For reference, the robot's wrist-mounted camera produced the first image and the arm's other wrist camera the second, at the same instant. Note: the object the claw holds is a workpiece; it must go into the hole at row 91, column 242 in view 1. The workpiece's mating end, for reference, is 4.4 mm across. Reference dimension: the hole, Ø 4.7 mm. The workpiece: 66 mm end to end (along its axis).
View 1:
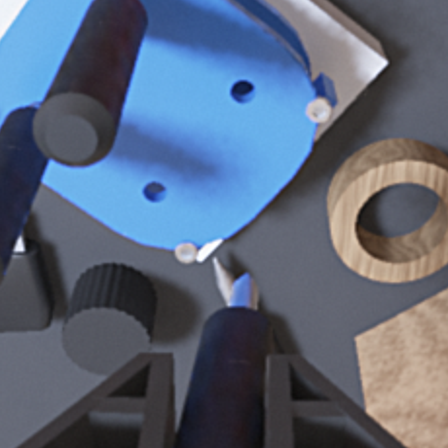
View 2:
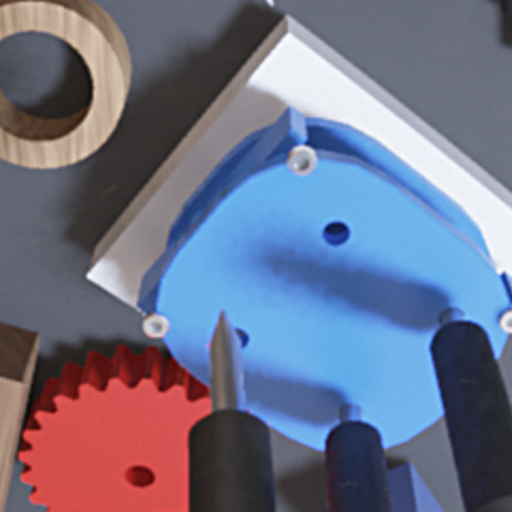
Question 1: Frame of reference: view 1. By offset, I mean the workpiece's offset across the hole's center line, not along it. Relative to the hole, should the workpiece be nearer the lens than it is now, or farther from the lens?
Nearer

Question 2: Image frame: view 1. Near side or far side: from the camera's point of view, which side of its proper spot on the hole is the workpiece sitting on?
Far side

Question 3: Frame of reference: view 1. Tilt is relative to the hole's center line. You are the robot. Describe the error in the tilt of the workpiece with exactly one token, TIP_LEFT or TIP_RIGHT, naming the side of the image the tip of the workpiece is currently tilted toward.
TIP_RIGHT

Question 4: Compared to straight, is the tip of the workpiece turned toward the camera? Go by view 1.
No

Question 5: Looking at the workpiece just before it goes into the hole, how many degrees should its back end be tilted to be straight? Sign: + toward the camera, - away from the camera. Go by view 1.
-11.6°
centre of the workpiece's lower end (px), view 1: (247, 274)
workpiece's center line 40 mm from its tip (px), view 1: (226, 402)
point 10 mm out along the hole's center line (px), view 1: (243, 115)
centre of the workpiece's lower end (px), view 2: (223, 310)
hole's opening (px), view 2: (235, 338)
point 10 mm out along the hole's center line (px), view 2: (234, 373)
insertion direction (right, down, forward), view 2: [0.06, -0.48, 0.88]
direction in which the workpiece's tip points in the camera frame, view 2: [-0.01, -0.64, 0.77]
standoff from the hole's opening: 25 mm
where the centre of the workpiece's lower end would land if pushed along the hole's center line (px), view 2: (228, 226)
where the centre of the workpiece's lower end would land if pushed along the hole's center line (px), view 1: (247, 198)
